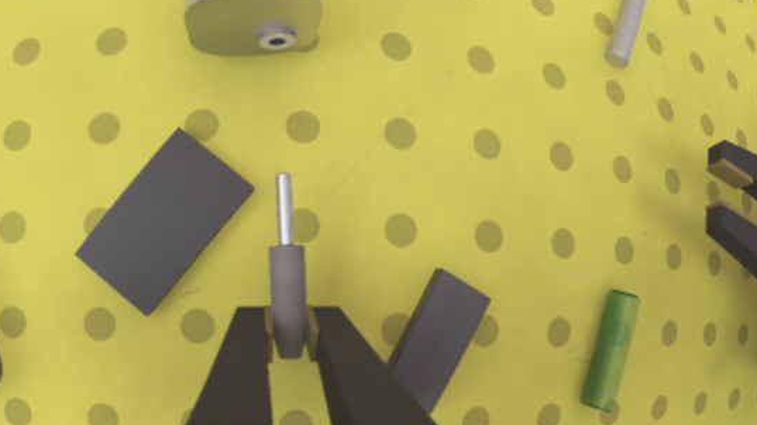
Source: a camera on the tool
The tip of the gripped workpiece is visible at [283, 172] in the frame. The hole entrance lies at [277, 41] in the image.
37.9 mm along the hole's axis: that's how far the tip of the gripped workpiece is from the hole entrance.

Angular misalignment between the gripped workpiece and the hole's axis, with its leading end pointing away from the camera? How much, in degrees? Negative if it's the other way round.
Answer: -5
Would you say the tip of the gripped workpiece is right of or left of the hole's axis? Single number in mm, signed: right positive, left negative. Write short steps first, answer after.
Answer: Leading end at [283, 172], hole at [277, 41]
Gap along the axis ≈ 37.9 mm
Pushed straight in, it lands at [271, 34]
Its miss has a component of 4.7 px left
Scale that way ≈ 3.83 px/mm
Offset = 4.7 / 3.83 = 1.2 mm
Answer: -1.2
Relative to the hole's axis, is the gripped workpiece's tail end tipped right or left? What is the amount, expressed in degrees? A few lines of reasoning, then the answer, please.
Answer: Leading end at [283, 172]
30 mm back along its center line: [288, 294]
If it were straight, that would be at [291, 295]
The difference has a component of 3.4 px left
At about 4.08 px/mm, that's 3.4 / 4.08 = 0.8 mm
Its tail end leans asin(0.8 / 30) = 2° that way, so its leading end points right
Answer: left, 2 degrees
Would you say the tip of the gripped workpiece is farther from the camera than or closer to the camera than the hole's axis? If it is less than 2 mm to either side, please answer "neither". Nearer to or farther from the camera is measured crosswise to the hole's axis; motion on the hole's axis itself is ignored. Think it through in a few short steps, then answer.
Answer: Leading end at [283, 172], hole at [277, 41]
Gap along the axis ≈ 37.9 mm
Pushed straight in, it lands at [271, 34]
Its miss has a component of 8.1 px closer to the camera
Scale that way ≈ 1.61 px/mm
Offset = 8.1 / 1.61 = 5.0 mm
Answer: closer
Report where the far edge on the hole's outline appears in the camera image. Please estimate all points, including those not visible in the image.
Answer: [277, 45]
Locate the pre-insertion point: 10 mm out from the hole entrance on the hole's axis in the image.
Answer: [280, 74]
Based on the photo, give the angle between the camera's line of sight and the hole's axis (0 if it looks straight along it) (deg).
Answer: 64 degrees
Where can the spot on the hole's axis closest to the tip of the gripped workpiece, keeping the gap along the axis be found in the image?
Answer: [288, 176]
